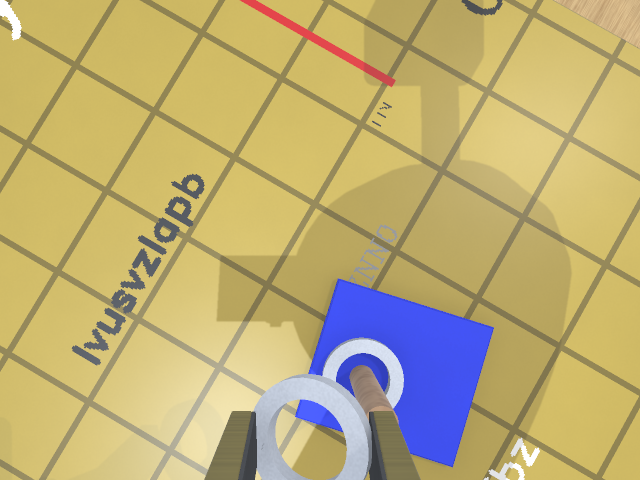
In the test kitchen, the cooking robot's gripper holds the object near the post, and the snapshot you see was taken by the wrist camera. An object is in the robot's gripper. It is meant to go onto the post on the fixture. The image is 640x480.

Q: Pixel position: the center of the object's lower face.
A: (312, 437)
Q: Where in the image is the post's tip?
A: (381, 423)
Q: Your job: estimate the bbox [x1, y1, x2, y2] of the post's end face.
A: [364, 406, 398, 440]
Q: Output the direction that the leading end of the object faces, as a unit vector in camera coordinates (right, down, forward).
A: [0.37, 0.05, 0.93]
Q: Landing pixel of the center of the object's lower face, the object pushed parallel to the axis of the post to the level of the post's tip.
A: (312, 417)
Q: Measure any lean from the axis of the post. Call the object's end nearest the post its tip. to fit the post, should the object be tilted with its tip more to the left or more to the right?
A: left
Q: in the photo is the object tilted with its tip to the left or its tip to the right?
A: right
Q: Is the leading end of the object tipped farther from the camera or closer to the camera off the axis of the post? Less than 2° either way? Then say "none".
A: farther
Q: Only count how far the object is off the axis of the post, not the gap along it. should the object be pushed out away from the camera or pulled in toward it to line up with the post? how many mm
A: pushed out away from the camera, 6.1 mm
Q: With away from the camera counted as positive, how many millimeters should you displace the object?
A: 6.1 mm
